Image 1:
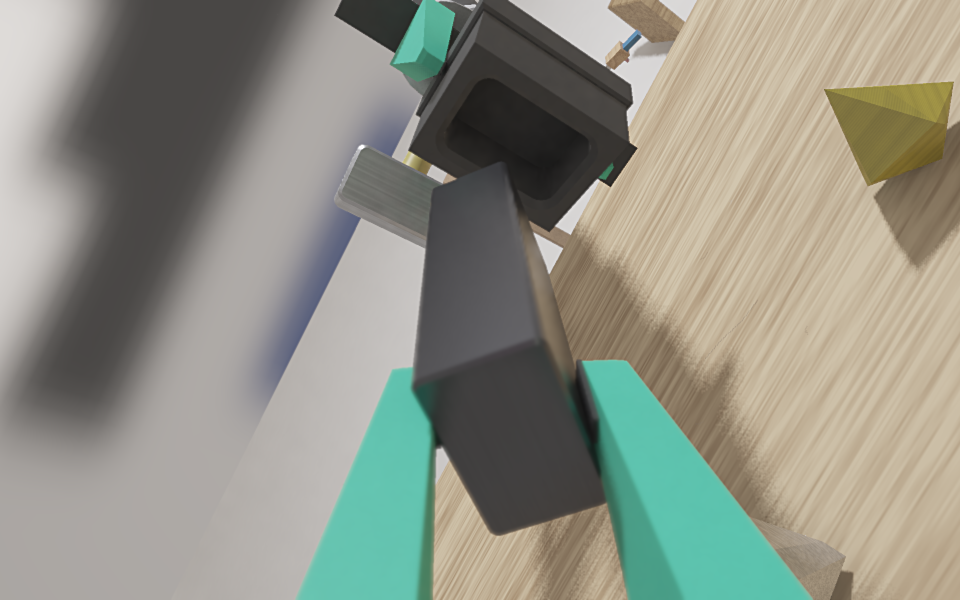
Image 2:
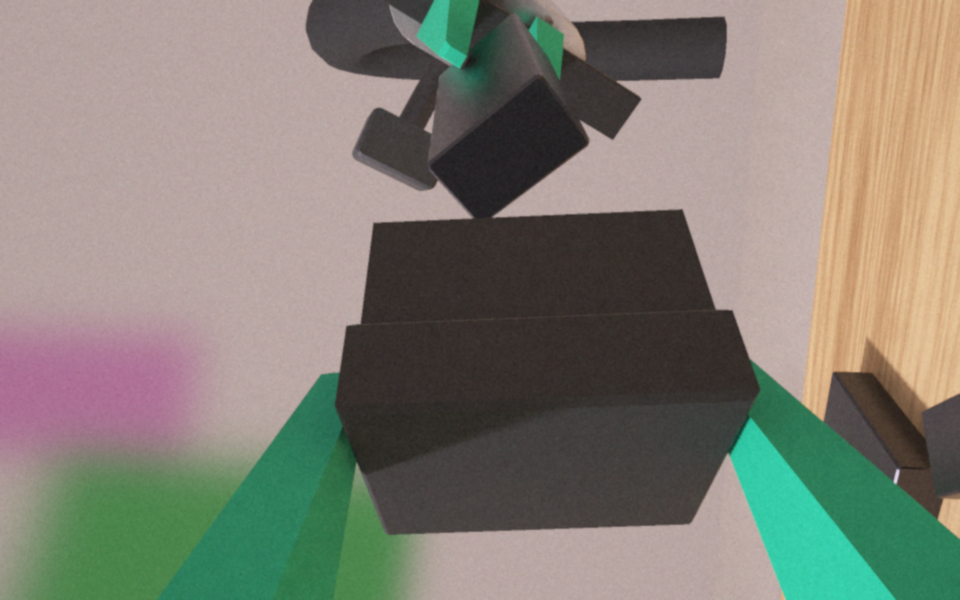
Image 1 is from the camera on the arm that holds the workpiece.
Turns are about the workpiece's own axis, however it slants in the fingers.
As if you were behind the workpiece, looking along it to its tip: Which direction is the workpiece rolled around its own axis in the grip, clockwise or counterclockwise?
Counterclockwise

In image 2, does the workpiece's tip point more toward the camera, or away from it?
Toward
